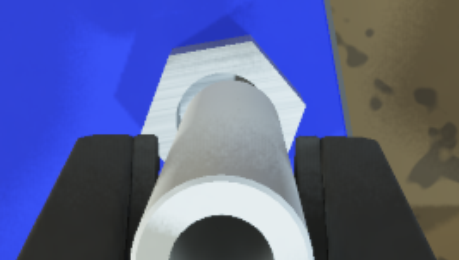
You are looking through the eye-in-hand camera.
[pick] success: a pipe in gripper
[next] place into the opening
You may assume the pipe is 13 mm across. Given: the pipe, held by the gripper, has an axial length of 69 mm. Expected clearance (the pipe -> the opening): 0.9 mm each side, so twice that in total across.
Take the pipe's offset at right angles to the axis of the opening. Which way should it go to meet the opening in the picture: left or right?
Left
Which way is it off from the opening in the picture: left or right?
Right
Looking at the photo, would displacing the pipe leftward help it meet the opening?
Yes
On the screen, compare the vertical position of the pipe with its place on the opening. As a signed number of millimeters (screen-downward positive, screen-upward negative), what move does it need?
+3.2 mm
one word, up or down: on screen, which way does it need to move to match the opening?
down
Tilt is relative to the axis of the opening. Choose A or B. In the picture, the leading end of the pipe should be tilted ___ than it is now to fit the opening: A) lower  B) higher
B
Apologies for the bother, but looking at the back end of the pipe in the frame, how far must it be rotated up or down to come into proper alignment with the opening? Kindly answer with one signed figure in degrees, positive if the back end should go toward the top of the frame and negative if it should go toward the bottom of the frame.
-2°
